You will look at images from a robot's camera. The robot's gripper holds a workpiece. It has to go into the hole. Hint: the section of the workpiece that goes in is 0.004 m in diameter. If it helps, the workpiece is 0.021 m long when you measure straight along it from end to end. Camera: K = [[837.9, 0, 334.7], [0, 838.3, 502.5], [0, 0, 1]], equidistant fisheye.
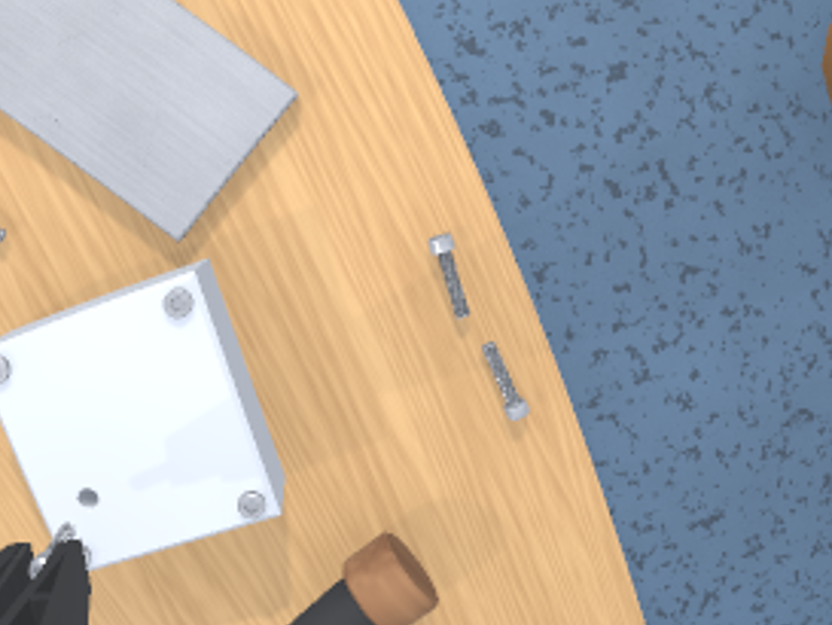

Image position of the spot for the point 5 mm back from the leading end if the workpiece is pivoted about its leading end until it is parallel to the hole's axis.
[62, 539]

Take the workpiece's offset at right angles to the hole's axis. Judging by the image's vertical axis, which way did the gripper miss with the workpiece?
Down

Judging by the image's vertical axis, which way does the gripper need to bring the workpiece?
Up

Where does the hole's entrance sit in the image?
[88, 499]

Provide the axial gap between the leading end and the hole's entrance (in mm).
14 mm

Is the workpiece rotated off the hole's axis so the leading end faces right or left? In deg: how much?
Unclear from this view: somewhere between 16 deg left and 19 deg right. I'd look again from closer, or from another side.

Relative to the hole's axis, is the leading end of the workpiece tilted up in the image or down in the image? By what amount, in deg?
Unclear from this view: somewhere between 13 deg up and 22 deg down. A closer look or another angle would help.

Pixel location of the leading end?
[68, 530]

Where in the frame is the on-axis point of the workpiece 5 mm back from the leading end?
[62, 539]

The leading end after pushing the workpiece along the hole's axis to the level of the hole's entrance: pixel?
[83, 506]
